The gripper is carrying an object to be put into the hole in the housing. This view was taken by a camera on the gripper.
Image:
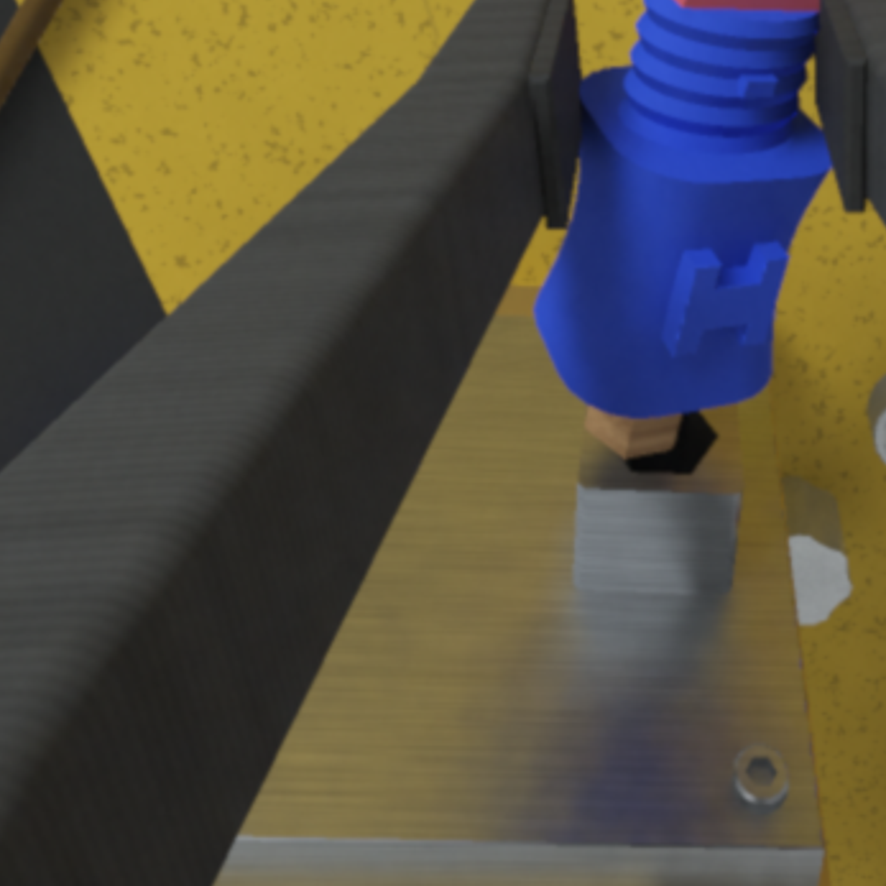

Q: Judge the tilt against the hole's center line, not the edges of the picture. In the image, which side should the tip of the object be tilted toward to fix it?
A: Right

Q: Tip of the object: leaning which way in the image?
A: Left

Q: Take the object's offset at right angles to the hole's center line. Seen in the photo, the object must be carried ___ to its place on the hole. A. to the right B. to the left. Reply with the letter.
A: A

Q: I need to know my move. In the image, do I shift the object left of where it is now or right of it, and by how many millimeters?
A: Right of it, 4 mm

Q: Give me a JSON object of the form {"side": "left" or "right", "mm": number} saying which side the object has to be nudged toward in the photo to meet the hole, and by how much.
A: {"side": "right", "mm": 4}

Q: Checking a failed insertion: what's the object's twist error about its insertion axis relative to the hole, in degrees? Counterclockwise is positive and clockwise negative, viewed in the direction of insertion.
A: 23.9°

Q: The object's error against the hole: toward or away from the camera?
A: Toward

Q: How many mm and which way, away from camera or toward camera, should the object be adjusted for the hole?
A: 2 mm away from the camera.

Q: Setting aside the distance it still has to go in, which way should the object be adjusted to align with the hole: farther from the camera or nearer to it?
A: Farther
